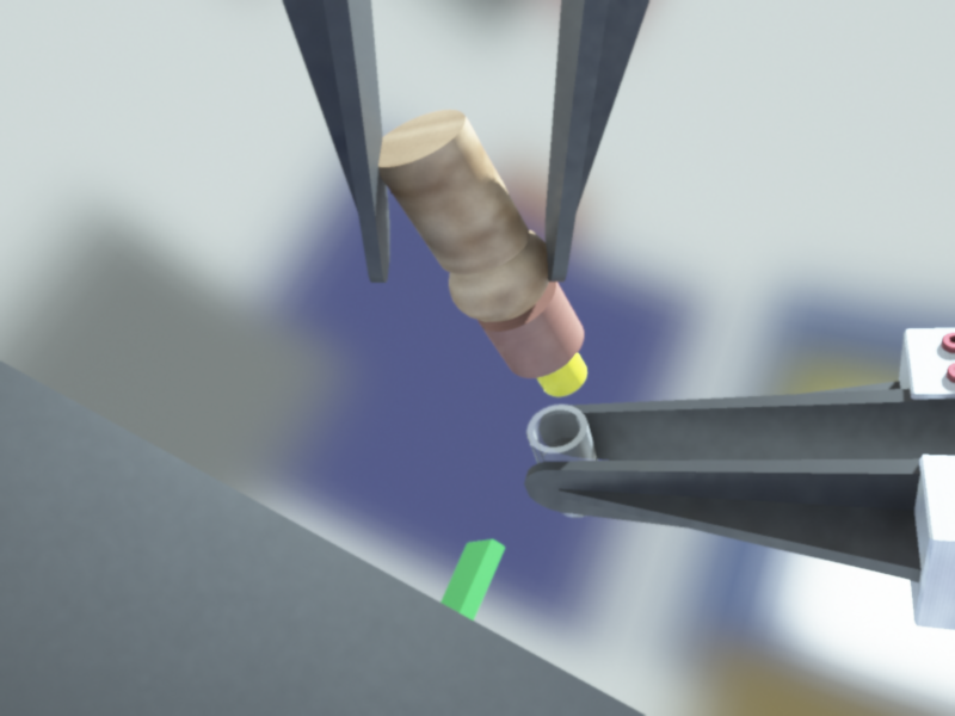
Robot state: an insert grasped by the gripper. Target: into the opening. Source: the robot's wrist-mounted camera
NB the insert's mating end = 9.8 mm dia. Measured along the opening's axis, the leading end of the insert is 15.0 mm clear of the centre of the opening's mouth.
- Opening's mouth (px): [556, 428]
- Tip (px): [565, 379]
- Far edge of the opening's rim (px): [551, 411]
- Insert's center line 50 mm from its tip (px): [450, 193]
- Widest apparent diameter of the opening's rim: 48 px
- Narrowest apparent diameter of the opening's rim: 37 px
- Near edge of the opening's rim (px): [562, 446]
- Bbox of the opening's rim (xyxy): [533, 409, 580, 447]
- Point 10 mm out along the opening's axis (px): [547, 399]
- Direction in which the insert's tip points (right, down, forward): [0.46, 0.65, 0.61]
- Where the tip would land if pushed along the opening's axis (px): [578, 423]
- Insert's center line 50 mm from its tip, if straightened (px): [506, 179]

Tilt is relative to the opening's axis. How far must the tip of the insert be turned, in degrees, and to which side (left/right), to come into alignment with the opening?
11 degrees, left

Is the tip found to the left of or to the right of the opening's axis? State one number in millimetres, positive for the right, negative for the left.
+4.8

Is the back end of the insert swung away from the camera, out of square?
Yes

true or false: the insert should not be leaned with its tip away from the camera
false
